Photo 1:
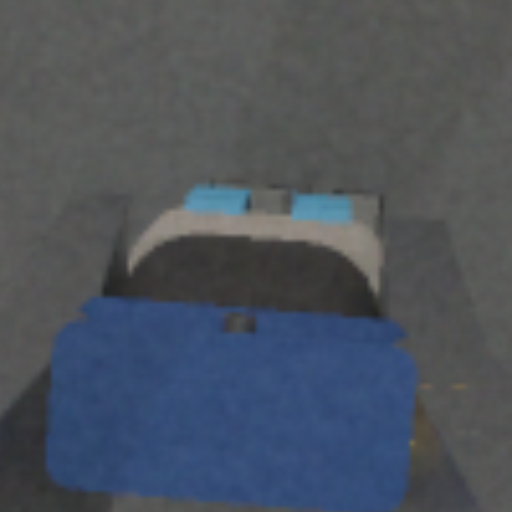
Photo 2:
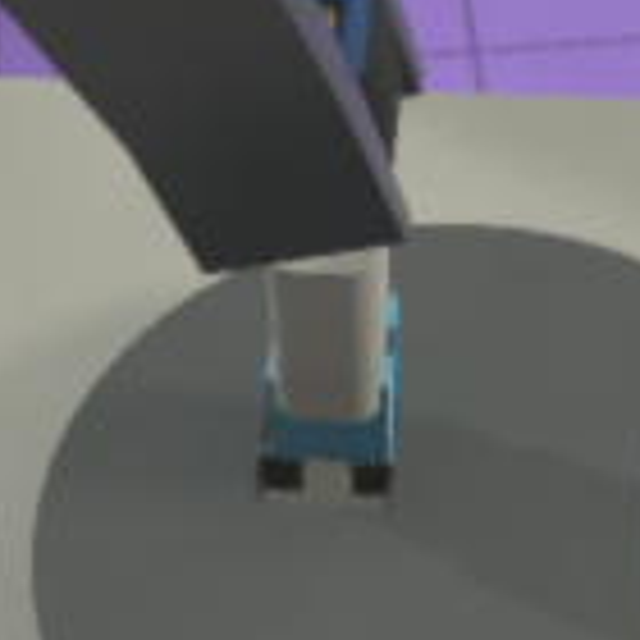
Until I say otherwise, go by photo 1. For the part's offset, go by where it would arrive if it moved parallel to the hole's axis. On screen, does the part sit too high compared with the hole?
Yes
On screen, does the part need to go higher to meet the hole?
No
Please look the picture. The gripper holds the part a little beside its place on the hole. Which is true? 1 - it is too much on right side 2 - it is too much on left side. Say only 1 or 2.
2
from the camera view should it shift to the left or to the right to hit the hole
to the right
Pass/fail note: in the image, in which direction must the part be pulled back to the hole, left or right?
Right
